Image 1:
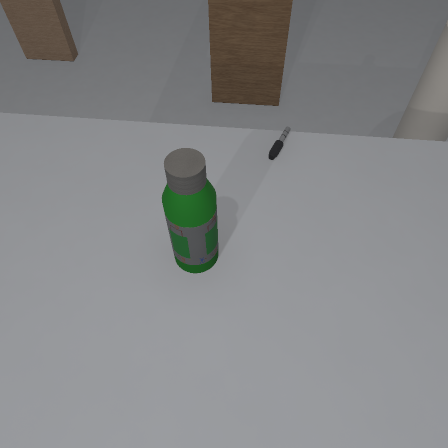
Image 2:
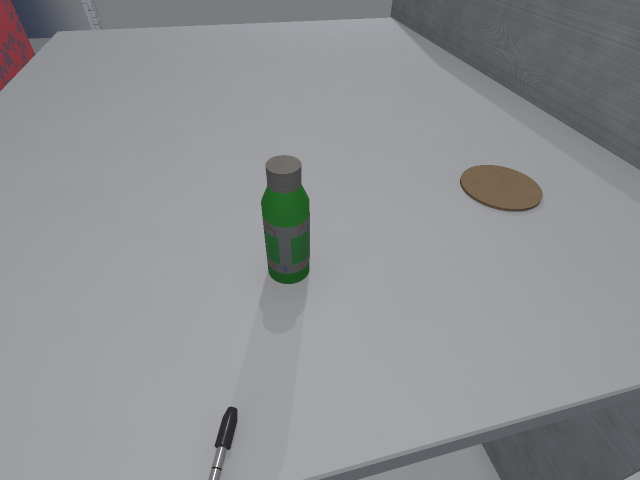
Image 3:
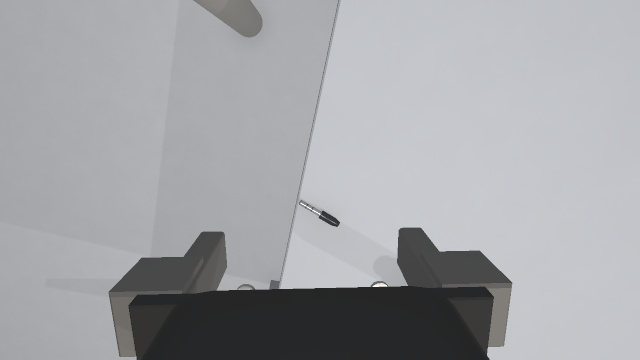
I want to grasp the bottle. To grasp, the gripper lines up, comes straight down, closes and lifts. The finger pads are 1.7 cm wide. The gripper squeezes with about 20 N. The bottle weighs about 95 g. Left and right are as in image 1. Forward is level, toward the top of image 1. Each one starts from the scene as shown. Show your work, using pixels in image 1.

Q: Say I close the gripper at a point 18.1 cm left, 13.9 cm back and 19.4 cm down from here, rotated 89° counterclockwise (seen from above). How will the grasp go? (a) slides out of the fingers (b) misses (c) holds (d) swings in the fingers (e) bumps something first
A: Open fingertips: [136, 161] and [227, 155]
Their height above the table: 9.7 cm
Way in: clear.
Between the pads: nothing. They close 0.4 cm to the side of it.
Answer: b

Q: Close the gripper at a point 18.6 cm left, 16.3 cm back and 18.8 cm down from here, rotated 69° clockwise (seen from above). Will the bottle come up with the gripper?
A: Open fingertips: [125, 194] and [215, 160]
Their height above the table: 10.3 cm
Way in: clear.
The fingers overlap it by 1.6 cm from their tips.
Width at the pads: 2.9 cm
Once gripped, the pads press on it head-on.
Weight: about 95 g
Center of mass: [192, 220], 0.7 cm horizontally from the middle of where it's gripped
The pads can hold that.
Answer: Yes

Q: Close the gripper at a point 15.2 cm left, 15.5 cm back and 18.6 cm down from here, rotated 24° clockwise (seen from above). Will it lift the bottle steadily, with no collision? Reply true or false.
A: Open fingertips: [204, 202] and [234, 135]
Their height above the table: 10.4 cm
Way in: clear.
The fingers overlap it by 1.4 cm from their tips.
They only catch its edge, so the first finger pushes it aside.
Answer: false

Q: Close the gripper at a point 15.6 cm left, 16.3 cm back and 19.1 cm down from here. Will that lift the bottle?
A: Open fingertips: [210, 145] and [220, 216]
Their height above the table: 10.0 cm
Way in: clear.
The fingers overlap it by 1.9 cm from their tips.
They meet a corner or a slope.
That's too steep for friction to hold.
Answer: No
